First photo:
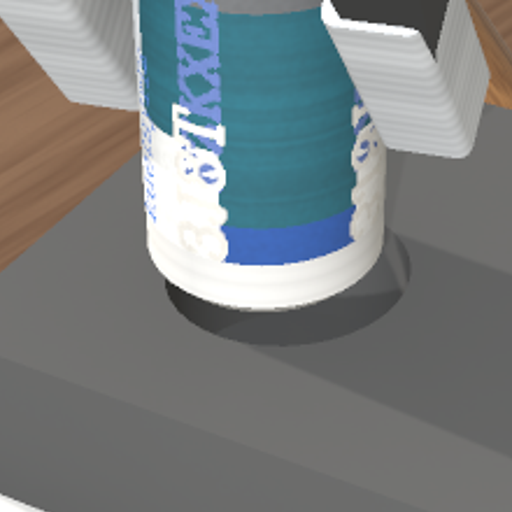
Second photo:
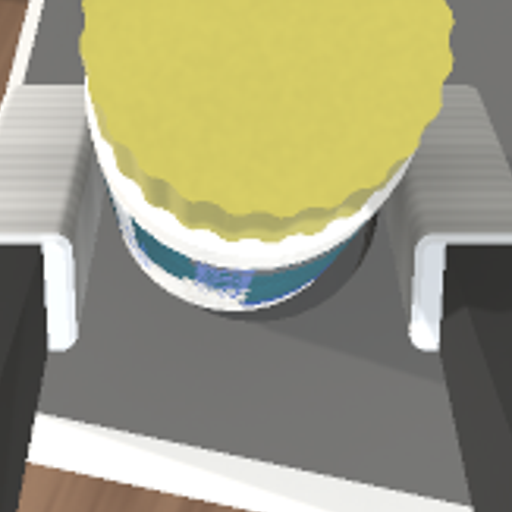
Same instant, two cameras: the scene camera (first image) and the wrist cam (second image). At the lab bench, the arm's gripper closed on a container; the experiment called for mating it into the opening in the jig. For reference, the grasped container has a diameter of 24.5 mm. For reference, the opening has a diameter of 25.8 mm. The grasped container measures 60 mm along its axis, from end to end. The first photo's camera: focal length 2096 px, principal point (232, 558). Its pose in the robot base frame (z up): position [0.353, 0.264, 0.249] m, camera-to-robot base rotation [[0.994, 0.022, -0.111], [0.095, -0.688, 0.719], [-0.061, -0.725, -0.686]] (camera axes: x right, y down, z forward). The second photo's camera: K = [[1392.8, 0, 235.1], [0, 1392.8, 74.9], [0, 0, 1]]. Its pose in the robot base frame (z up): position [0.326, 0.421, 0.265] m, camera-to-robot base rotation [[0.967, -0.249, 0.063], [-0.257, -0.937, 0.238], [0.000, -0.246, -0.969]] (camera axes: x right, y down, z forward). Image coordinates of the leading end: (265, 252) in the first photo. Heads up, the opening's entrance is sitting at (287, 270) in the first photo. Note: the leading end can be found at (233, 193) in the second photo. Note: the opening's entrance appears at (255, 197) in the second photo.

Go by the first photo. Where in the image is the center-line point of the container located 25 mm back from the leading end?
(262, 39)
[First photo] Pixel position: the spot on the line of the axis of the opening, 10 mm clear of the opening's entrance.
(283, 189)
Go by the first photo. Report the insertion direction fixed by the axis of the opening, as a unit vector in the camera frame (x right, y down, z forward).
[0.06, 0.73, 0.69]
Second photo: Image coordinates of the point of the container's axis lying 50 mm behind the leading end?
(258, 72)
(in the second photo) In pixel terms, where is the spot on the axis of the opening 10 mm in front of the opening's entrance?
(257, 180)
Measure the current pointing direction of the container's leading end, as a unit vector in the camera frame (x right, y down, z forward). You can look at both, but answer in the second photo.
[-0.04, 0.25, 0.97]
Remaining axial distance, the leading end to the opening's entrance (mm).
1.7 mm
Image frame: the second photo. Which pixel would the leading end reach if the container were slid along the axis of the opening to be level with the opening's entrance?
(233, 196)
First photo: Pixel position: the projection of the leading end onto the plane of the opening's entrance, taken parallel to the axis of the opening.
(266, 266)
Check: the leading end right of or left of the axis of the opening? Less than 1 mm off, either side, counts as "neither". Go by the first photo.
left
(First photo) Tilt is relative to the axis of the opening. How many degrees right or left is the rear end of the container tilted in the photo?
2° right.
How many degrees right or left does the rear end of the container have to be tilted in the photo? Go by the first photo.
2° left.
